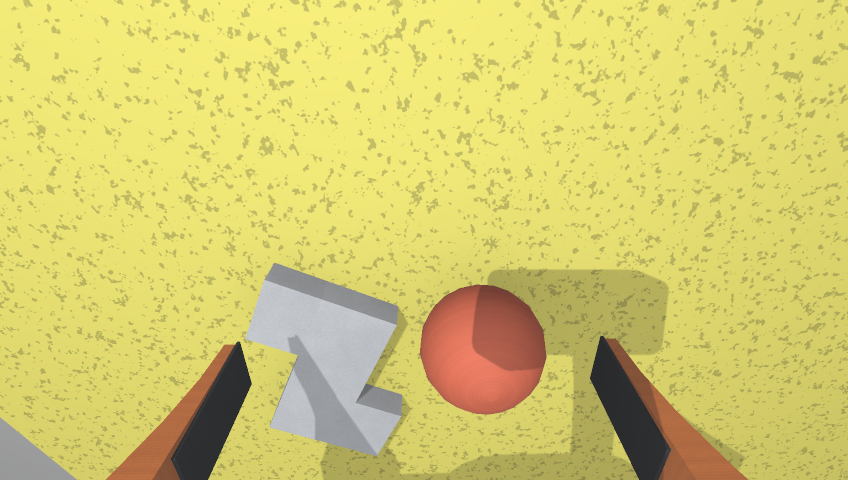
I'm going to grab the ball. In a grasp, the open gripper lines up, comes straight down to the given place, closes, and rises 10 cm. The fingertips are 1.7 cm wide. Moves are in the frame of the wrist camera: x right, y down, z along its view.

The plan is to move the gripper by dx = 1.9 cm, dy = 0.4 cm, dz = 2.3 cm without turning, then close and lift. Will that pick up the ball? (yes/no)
yes
